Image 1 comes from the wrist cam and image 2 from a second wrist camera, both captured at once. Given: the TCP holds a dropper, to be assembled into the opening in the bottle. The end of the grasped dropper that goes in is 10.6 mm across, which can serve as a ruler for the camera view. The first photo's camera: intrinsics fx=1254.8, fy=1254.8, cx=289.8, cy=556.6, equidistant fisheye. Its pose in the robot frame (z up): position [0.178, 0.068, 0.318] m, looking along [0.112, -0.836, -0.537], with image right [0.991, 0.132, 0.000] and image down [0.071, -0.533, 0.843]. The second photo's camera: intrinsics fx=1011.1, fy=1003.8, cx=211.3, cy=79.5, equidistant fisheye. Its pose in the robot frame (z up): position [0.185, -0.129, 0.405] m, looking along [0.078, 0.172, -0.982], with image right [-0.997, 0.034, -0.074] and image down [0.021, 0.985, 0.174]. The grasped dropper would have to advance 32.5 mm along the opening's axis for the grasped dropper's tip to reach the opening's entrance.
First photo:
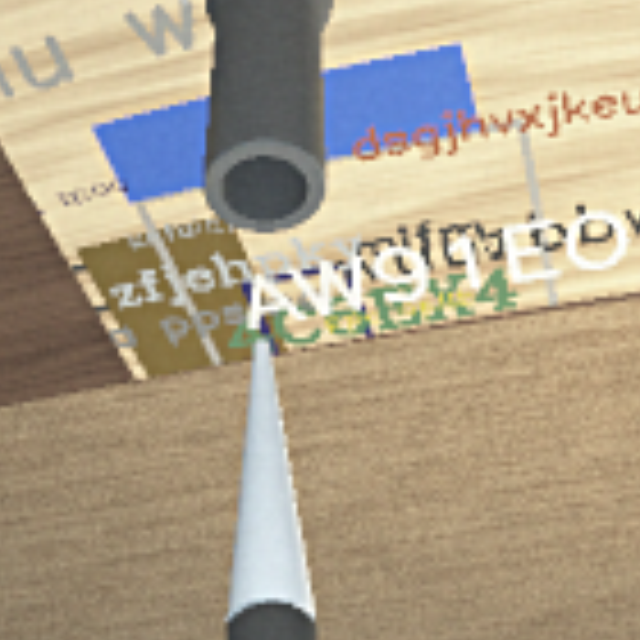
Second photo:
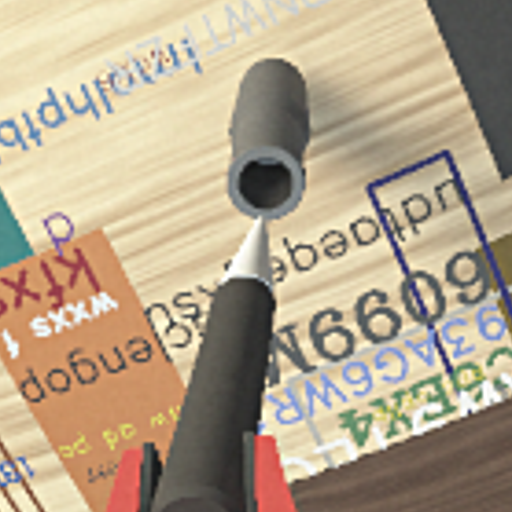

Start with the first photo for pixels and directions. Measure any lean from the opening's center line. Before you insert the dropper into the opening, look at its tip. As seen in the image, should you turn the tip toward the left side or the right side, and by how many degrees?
The right side, 2 degrees
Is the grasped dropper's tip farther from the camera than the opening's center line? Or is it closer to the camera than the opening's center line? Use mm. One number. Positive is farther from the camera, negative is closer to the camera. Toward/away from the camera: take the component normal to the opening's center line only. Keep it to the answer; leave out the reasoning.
0.8
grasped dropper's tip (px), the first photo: (261, 345)
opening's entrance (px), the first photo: (264, 189)
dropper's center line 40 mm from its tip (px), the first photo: (270, 590)
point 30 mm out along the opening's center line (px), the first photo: (261, 328)
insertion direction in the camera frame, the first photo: [0.00, -0.84, 0.54]
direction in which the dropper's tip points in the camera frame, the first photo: [-0.04, -0.84, 0.54]
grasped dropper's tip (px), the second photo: (261, 221)
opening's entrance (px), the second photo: (265, 183)
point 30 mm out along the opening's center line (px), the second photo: (262, 221)
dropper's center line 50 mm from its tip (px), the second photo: (242, 315)
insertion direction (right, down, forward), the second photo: [0.07, -0.17, 0.98]
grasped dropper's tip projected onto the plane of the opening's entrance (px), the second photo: (265, 180)
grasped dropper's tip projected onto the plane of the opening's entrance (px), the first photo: (264, 193)
